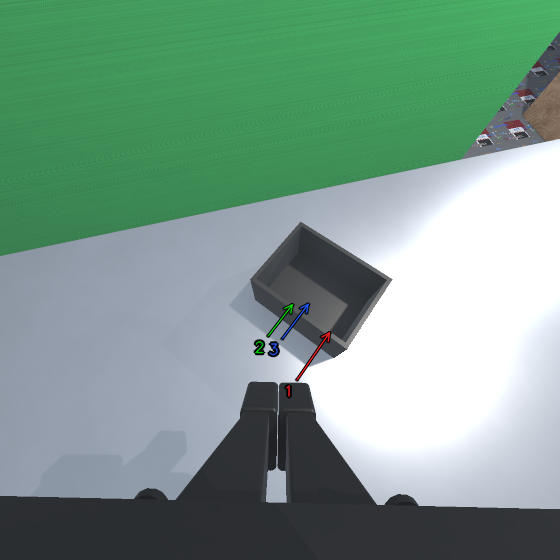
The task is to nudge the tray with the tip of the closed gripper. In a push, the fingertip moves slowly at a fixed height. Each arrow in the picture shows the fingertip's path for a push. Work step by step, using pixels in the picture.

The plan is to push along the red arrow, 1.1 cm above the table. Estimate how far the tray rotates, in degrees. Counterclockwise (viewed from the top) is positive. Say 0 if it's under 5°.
Center of mass: [316, 292]
Path: [296, 379] to [329, 332]
Looking along the push, its line passes 3.4 cm right of the center of mass.
Pushing on the right turns it counterclockwise.
Answer: 18
